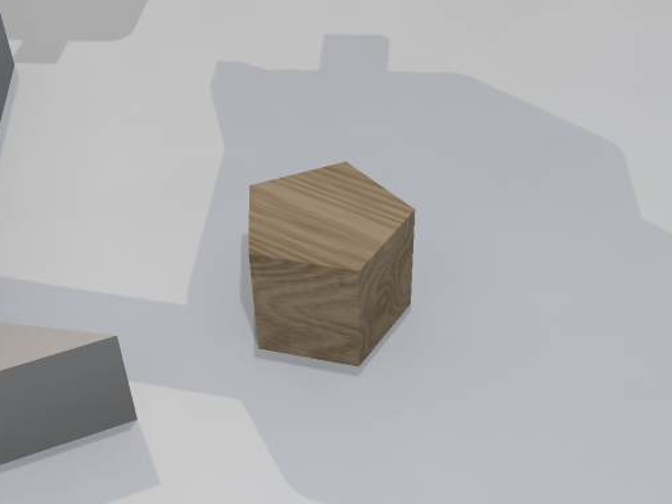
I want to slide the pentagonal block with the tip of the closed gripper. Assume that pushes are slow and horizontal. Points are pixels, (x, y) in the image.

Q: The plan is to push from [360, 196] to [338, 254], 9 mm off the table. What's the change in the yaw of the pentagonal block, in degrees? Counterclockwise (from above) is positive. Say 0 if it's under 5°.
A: 0
